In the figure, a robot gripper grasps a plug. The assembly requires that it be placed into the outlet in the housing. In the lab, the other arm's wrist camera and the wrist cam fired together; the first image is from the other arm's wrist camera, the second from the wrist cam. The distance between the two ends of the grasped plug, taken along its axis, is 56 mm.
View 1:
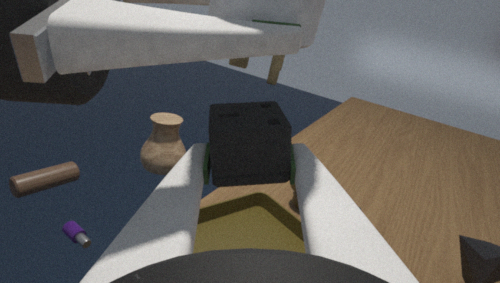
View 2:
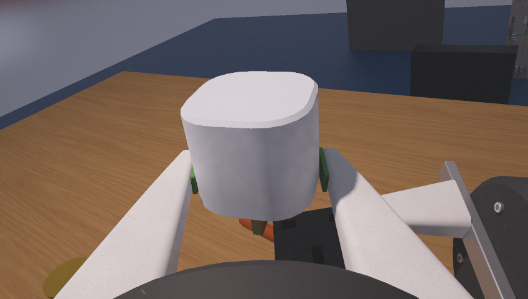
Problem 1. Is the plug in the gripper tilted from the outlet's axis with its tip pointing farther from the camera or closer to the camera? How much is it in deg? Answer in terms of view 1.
farther, 7 degrees

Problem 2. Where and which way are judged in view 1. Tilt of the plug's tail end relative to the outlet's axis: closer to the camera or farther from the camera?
closer

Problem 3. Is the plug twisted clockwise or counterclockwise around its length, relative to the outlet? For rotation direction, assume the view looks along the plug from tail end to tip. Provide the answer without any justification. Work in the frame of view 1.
clockwise

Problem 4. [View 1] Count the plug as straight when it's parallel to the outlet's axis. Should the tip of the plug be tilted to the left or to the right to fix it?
The tip should be tilted to the right.

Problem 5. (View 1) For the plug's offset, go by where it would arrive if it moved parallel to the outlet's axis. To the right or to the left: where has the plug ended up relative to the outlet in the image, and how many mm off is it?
To the right, 3.6 mm

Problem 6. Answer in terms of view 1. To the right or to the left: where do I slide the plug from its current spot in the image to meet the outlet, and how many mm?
To the left, 3.6 mm

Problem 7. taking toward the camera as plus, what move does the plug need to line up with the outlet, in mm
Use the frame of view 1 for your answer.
+19.0 mm

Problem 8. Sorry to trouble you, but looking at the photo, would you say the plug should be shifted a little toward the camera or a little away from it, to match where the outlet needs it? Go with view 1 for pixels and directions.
toward
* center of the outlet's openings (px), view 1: (246, 114)
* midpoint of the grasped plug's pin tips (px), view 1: (254, 70)
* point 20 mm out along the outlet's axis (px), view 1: (245, 65)
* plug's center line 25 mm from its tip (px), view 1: (266, 12)
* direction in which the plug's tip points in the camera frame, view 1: [-0.19, 0.85, 0.49]
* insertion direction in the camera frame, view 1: [0.02, 0.92, 0.39]
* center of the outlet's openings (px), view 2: (315, 239)
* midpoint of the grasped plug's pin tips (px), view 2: (265, 216)
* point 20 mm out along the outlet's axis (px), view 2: (308, 211)
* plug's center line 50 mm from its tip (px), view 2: (252, 108)
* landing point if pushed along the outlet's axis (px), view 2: (272, 234)
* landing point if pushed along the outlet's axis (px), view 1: (254, 101)
